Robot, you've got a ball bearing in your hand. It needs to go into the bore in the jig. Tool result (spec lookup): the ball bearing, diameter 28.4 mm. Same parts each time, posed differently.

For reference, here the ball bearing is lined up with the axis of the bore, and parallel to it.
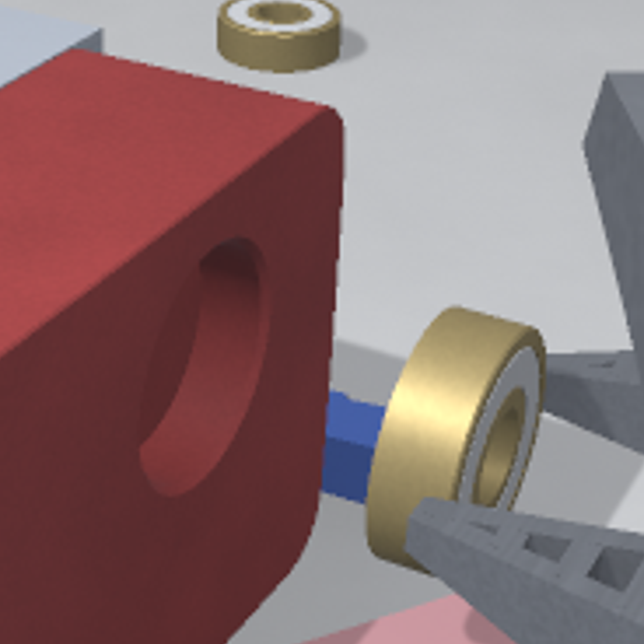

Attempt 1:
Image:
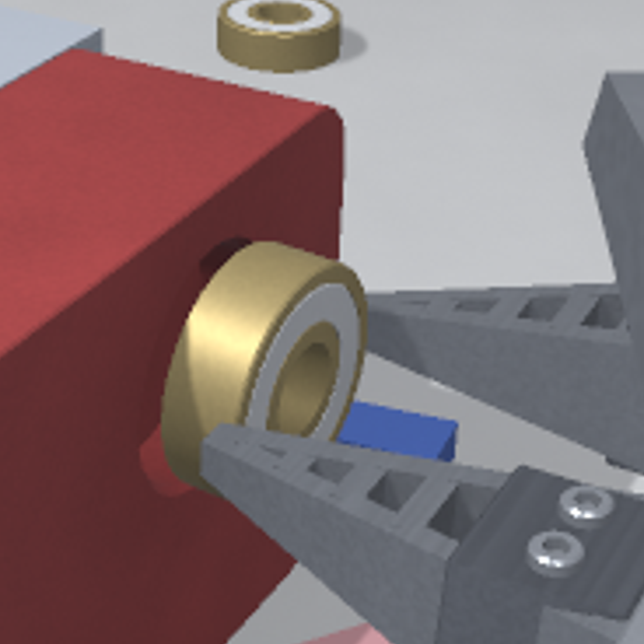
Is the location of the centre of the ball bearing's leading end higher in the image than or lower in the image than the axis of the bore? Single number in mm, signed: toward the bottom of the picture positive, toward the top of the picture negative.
-1
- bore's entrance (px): x=208, y=367
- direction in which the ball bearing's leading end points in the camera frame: [-0.75, -0.23, 0.62]

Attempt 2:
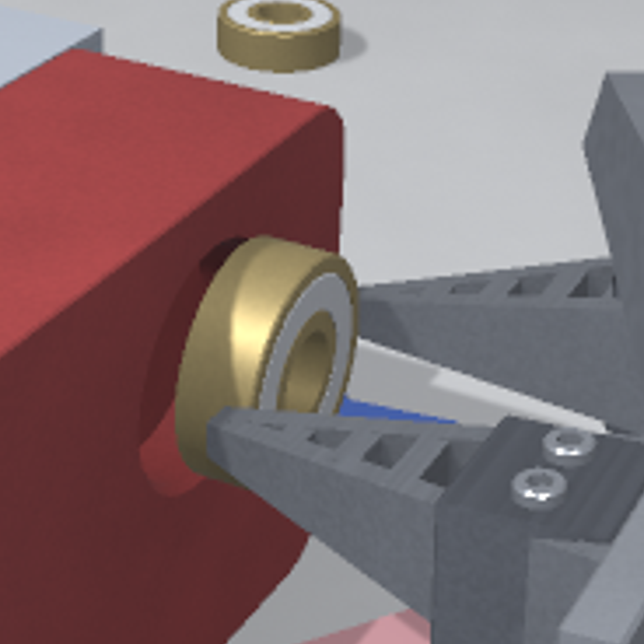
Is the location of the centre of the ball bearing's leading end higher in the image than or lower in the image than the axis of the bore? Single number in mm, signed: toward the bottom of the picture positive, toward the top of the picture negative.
-2
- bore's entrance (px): x=208, y=367
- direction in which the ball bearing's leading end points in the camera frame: [-0.80, -0.19, 0.57]

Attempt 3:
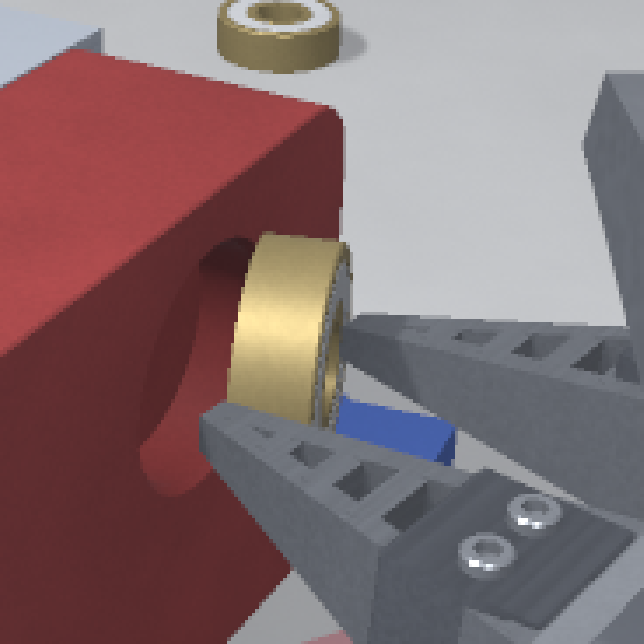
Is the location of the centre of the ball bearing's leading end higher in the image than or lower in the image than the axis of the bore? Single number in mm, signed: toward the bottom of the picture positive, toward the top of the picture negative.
-2
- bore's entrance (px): x=208, y=367
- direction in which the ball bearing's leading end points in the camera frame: [-0.93, -0.09, 0.34]

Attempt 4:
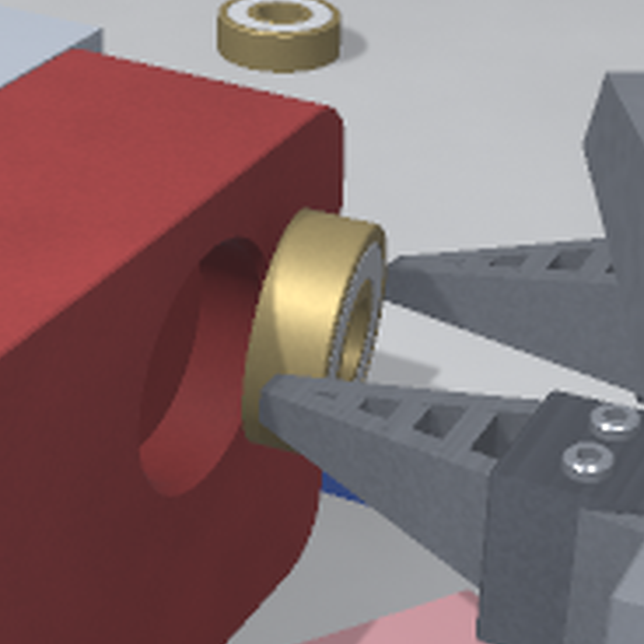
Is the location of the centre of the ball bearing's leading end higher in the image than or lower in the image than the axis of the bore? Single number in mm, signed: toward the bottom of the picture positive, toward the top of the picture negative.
-7
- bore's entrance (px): x=208, y=367
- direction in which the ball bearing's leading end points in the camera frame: [-0.89, -0.18, 0.43]

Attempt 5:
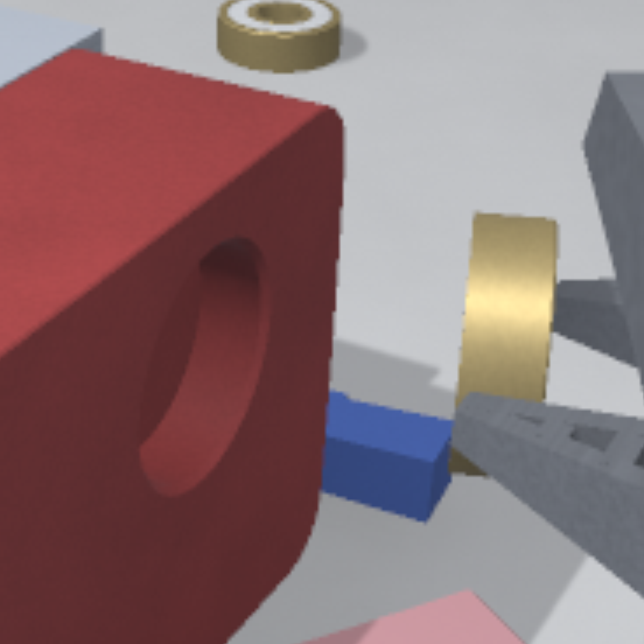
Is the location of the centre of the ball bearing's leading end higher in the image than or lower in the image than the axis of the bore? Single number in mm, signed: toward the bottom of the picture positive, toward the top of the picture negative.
-11
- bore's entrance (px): x=208, y=367
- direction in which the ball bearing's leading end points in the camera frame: [-0.95, -0.07, 0.30]

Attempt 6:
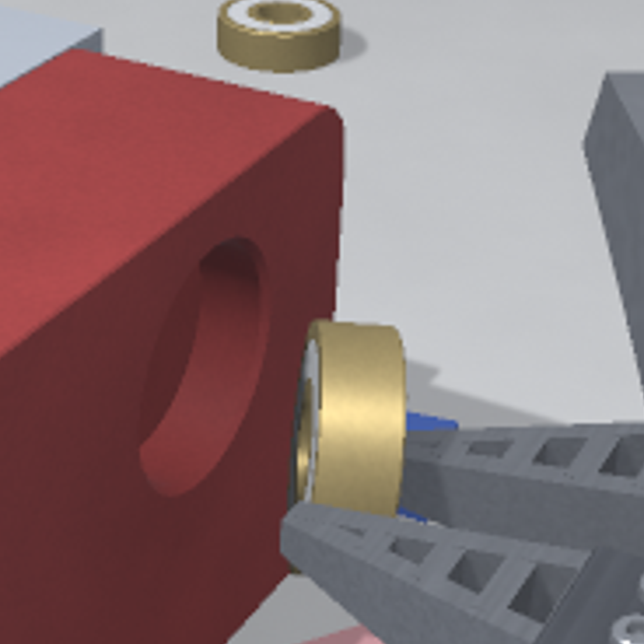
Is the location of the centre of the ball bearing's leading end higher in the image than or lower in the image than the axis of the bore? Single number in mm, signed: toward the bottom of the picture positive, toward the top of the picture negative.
5
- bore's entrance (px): x=208, y=367
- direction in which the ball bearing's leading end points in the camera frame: [-0.99, -0.08, 0.11]

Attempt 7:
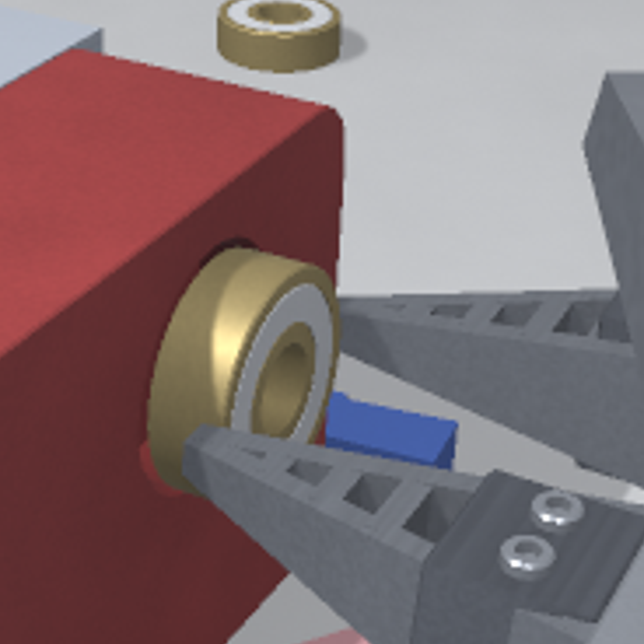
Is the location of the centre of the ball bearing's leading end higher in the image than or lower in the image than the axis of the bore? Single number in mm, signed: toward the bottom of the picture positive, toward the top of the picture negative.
0
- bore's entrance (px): x=208, y=367
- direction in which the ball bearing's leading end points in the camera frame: [-0.78, -0.18, 0.60]
